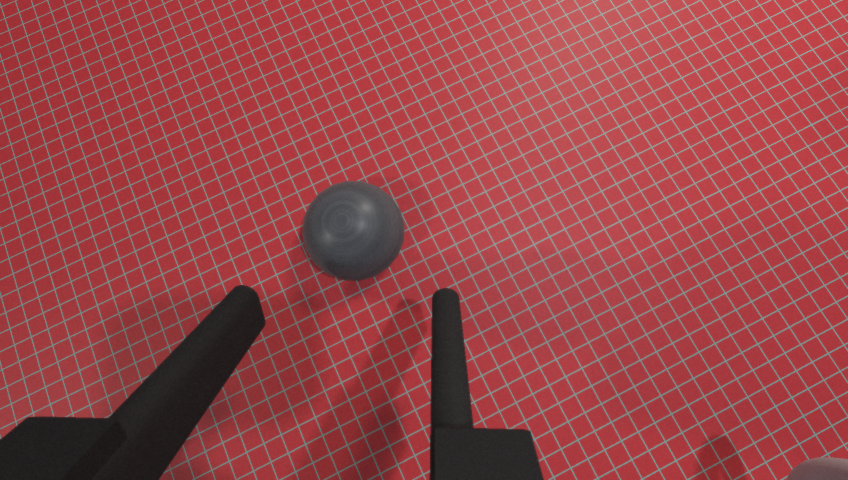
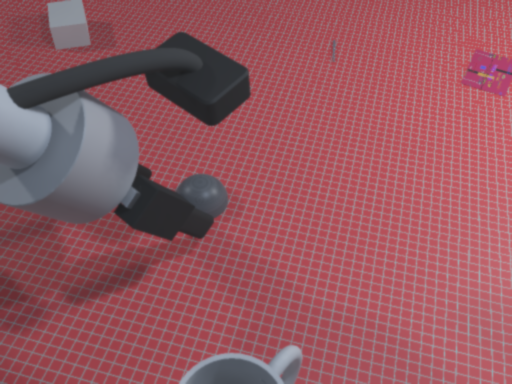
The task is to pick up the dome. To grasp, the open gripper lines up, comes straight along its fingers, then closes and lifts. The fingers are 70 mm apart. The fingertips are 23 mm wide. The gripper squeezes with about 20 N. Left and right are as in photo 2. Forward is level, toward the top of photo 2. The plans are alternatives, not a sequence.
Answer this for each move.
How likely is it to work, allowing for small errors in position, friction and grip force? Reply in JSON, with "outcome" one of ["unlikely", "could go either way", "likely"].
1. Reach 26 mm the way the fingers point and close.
{"outcome": "unlikely"}
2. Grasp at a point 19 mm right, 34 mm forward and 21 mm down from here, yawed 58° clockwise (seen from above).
{"outcome": "could go either way"}
